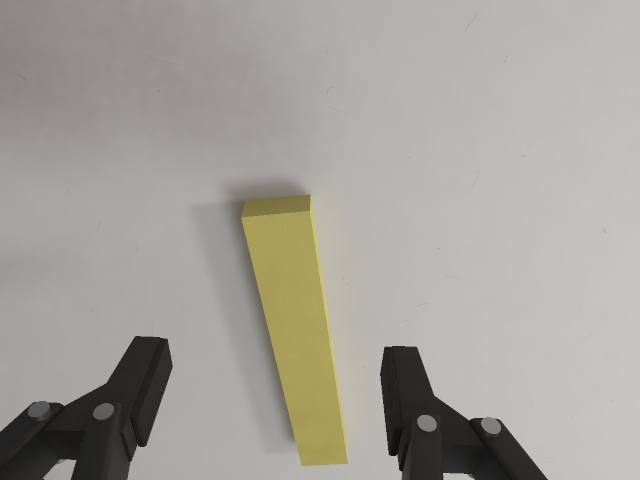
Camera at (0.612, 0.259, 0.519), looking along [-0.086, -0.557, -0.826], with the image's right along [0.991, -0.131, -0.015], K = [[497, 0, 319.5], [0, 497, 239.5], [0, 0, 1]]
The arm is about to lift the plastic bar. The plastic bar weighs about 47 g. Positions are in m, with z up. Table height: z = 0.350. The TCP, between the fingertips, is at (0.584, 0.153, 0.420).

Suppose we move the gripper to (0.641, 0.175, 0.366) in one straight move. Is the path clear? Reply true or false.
true

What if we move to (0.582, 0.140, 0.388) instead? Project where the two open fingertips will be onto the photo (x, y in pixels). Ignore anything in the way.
(201, 309) and (372, 316)

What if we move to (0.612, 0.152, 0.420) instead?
(267, 346) and (481, 354)

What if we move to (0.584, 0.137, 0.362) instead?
(220, 270) and (371, 276)
